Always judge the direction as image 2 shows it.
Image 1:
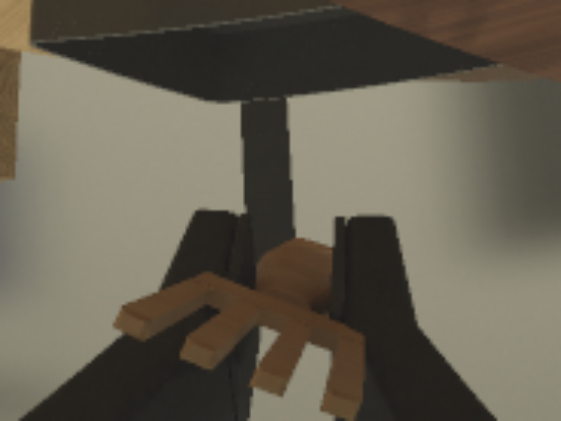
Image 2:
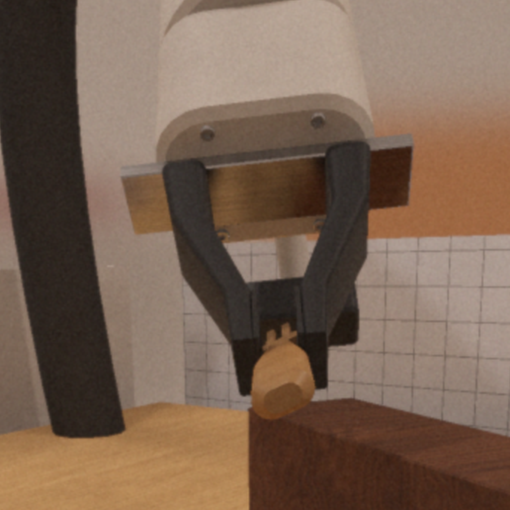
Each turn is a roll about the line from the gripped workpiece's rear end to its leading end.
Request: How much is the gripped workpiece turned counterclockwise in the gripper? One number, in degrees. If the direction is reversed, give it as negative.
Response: 20
